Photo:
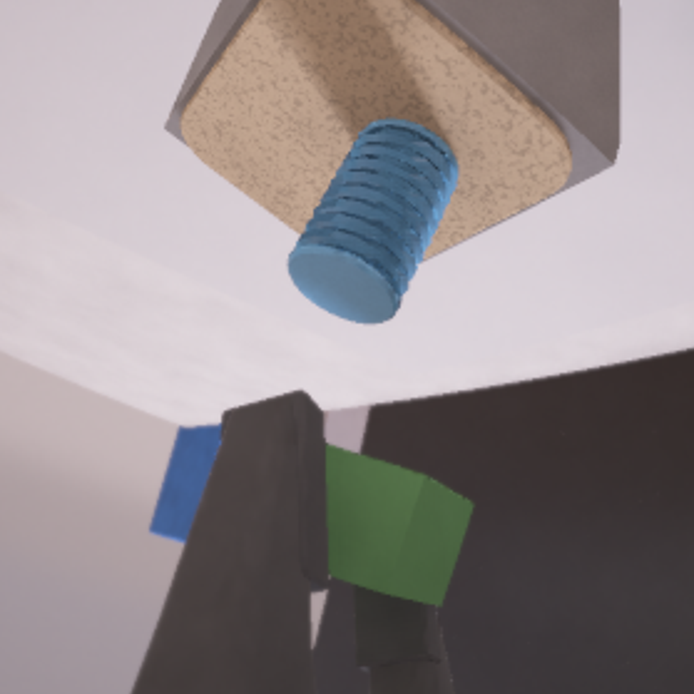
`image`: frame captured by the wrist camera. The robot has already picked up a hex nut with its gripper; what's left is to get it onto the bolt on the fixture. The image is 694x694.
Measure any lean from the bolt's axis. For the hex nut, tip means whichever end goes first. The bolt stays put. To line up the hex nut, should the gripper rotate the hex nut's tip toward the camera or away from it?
Rotate the tip 9° away from the camera.
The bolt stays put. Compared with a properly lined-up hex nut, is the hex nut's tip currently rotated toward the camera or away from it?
The tip is rotated 9° toward the camera.
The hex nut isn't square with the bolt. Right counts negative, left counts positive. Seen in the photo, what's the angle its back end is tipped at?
-6°
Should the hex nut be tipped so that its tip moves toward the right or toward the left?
Its tip should move toward the right.
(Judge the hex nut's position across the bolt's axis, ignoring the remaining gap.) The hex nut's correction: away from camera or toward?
Toward the camera.
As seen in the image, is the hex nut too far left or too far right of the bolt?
Too far right
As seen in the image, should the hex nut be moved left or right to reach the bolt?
Left
